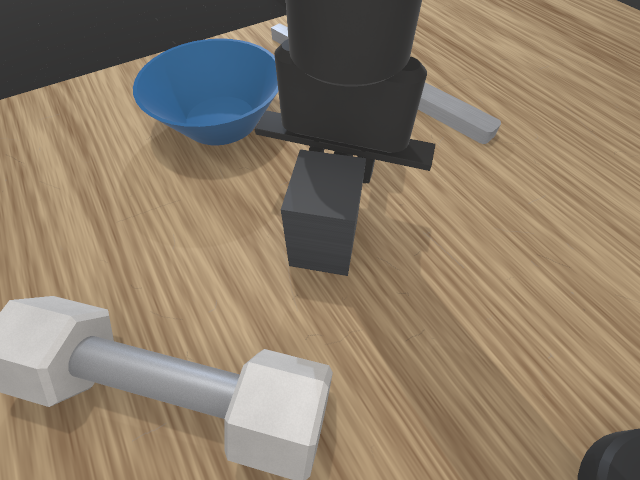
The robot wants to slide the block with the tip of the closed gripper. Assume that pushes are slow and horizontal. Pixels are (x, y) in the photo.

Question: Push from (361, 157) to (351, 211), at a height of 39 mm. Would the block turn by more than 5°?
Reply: Yes
